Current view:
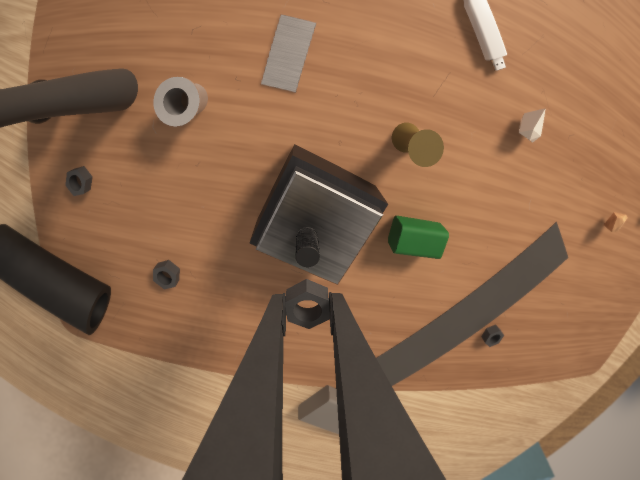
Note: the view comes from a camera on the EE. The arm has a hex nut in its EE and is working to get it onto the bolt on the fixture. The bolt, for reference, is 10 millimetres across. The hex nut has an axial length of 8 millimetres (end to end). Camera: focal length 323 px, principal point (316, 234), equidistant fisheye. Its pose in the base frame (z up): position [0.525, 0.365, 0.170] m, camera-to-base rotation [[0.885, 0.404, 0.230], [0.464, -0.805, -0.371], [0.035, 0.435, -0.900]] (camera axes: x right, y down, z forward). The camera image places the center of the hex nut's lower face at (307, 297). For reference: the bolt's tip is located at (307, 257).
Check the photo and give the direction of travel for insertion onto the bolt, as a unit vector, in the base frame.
[0.00, 0.00, -1.00]
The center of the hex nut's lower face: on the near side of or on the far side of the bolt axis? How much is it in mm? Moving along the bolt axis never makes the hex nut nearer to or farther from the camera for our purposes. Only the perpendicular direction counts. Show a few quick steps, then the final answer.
Leading end at (307, 297), bolt at (307, 257)
Gap along the axis ≈ 8.9 mm
Pushed straight on, it lands at (307, 284)
Its miss has a component of 27.4 px to the far side
Scale that way ≈ 2.07 px/mm
Offset = 27.4 / 2.07 = 13.2 mm
Final answer: 13.2 mm to the far side
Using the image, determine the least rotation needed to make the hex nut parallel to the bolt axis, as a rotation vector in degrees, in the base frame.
[-1, 0, 0]
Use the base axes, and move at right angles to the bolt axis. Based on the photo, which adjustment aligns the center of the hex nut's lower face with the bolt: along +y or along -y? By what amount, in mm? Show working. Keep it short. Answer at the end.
Move right ≈ 0.4 mm, along [0.88, 0.47, 0.00]
Move to the far side ≈ -13.2 mm, along [0.47, -0.88, 0.00]
y: 0.4 × 0.47 + -13.2 × -0.88 = 11.8 mm
Final answer: 11.8 mm +y
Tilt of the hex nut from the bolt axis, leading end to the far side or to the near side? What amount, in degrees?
1° to the near side
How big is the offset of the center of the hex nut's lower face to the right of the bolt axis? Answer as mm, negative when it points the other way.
-0.4
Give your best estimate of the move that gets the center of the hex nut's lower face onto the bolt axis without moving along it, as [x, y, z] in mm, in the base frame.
[-5.9, 11.8, 0.0]
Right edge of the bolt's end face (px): (319, 257)
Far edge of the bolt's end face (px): (307, 267)
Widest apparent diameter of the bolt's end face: 24 px
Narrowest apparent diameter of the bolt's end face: 21 px
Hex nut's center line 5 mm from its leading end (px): (307, 305)
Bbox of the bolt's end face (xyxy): [295, 246, 319, 267]
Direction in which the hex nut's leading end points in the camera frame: [-0.02, -0.44, 0.90]
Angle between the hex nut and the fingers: 12°
